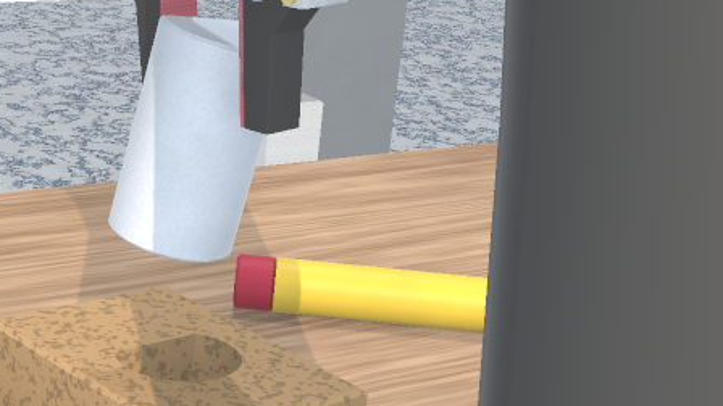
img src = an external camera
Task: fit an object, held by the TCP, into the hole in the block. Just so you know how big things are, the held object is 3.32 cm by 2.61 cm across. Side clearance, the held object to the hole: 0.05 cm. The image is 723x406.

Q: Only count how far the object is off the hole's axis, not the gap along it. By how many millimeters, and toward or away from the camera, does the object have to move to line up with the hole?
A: 2 mm toward the camera.
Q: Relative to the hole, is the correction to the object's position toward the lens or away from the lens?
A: Toward the lens
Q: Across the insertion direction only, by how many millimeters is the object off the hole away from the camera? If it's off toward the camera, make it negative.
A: +2 mm
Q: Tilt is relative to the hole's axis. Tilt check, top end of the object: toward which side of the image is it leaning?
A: Right
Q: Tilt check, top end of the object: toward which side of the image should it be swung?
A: Left
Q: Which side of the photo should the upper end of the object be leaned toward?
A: The left.
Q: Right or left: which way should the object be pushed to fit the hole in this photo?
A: It should be pushed to the right.
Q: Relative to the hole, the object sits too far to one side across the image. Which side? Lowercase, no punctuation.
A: left
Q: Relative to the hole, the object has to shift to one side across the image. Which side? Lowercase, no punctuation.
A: right
